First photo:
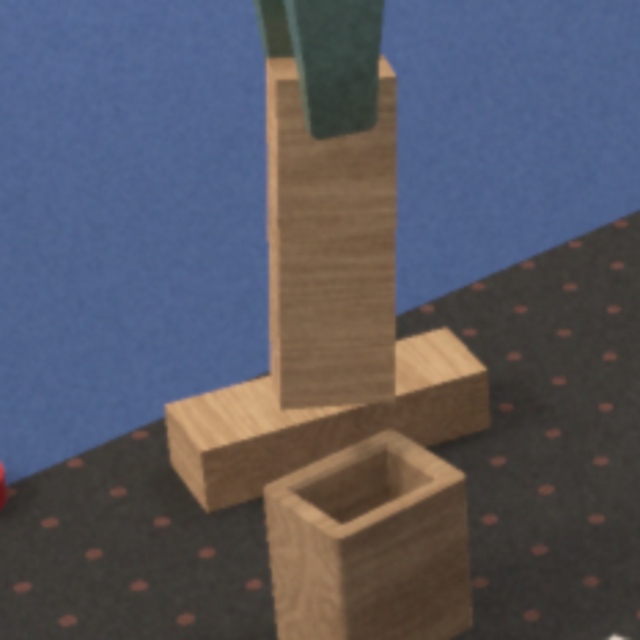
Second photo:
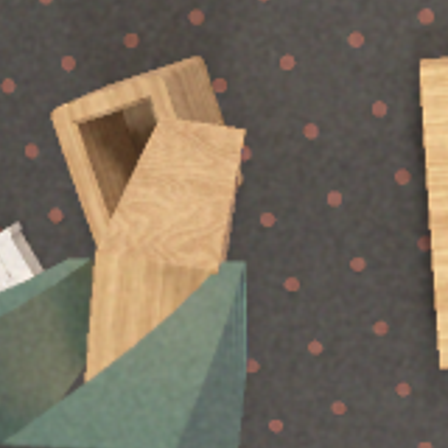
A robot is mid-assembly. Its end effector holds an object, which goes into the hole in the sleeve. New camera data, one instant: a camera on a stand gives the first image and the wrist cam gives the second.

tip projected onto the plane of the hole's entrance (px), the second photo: (208, 166)

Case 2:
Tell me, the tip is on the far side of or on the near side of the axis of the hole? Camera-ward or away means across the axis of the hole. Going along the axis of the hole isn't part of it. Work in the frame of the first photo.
far side

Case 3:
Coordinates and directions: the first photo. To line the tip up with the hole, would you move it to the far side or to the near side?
near side
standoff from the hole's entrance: 13.0 mm

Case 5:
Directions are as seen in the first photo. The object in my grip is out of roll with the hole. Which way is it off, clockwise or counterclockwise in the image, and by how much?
Clockwise, by 27.6°.

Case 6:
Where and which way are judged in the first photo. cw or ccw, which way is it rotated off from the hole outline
cw
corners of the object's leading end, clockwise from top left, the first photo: (270, 379), (382, 372), (395, 401), (280, 410)
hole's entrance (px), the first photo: (365, 482)
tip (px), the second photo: (195, 179)

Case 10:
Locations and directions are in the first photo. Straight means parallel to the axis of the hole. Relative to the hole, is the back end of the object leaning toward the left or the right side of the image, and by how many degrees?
Toward the right side, 3.8 degrees

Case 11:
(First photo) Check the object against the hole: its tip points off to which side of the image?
Left
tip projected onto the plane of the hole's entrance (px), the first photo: (336, 442)

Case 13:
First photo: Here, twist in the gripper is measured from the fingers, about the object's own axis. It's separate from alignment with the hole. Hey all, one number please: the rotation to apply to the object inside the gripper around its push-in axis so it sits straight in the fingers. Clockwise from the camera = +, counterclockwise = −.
-11.1°
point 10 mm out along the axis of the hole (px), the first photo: (362, 442)
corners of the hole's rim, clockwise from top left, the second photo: (75, 125), (147, 101), (184, 208), (112, 230)

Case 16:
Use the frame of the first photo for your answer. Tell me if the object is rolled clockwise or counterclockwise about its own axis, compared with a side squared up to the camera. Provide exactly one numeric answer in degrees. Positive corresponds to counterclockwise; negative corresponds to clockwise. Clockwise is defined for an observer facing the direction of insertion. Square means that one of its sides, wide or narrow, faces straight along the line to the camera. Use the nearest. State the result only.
+8.0
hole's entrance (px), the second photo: (129, 166)

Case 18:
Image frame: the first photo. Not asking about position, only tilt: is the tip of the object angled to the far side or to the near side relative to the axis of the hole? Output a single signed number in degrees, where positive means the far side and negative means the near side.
-8.4
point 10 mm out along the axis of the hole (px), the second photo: (116, 176)
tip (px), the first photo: (332, 390)
